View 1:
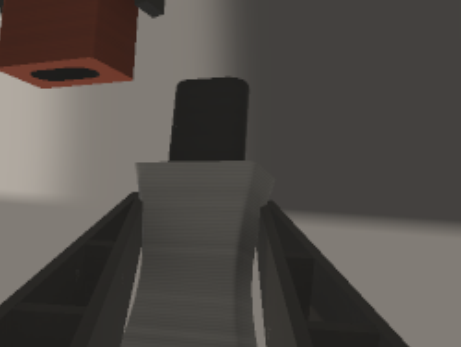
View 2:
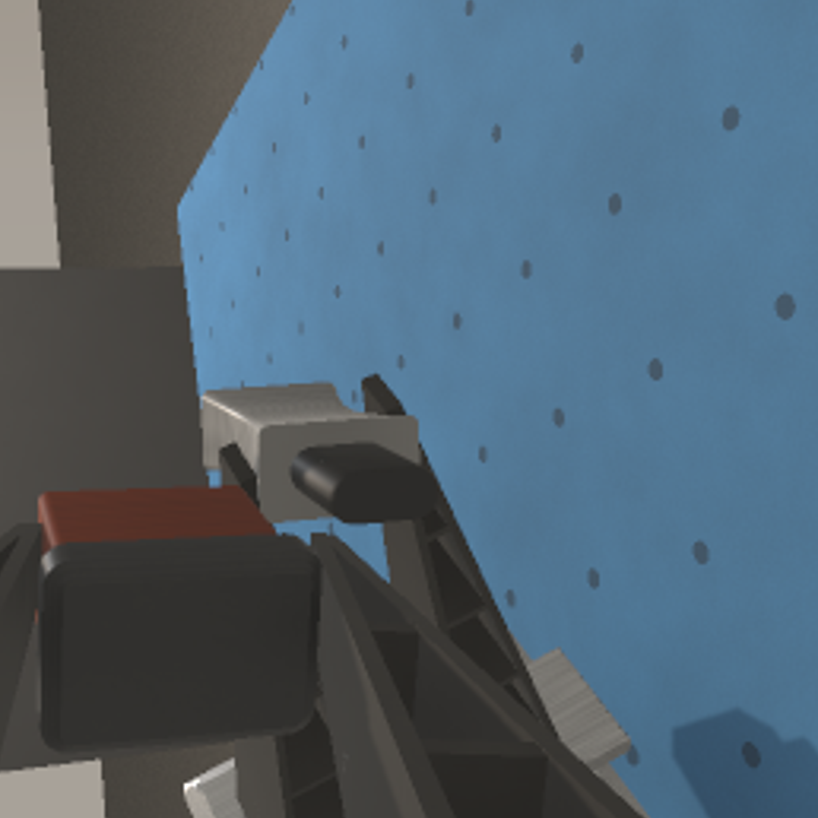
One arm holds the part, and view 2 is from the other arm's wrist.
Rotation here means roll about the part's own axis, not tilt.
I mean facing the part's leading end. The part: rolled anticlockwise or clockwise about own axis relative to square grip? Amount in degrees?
clockwise, 22°

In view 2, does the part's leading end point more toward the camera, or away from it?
toward

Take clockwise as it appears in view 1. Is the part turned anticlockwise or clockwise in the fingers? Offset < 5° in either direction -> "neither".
anticlockwise
